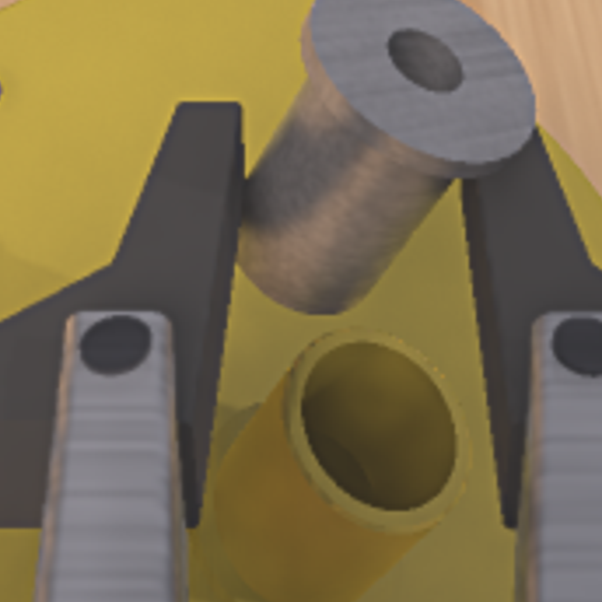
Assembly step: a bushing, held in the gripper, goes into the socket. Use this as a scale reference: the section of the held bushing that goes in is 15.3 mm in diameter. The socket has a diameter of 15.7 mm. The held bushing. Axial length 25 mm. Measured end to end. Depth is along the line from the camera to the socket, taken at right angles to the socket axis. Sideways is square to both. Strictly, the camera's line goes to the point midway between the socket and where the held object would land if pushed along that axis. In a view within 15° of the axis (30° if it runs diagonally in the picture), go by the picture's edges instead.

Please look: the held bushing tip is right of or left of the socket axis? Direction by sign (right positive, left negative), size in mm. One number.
-15.4
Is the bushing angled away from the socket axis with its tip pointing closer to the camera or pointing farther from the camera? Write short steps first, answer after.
If it were straight, the bushing would be seen about 41° from end-on
It's seen about 43° from end-on
Its rear end leans 43 - 41 = 2° farther from the camera, so its tip points closer to the camera
Final answer: Closer
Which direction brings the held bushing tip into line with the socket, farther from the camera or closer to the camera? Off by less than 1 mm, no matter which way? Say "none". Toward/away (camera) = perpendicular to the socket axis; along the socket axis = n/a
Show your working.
Tip at [303, 241], socket at [380, 422]
Gap along the axis ≈ 7.4 mm
Pushed straight in, it lands at [274, 284]
Its miss has a component of 33.3 px farther from the camera
Scale that way ≈ 8.83 px/mm
Offset = 33.3 / 8.83 = 3.8 mm
Final answer: Closer
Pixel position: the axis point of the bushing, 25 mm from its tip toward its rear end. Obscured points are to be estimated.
[424, 62]
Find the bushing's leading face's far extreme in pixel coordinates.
[342, 198]
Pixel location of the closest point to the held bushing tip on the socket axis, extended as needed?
[415, 381]
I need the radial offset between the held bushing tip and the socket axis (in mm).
15.9 mm
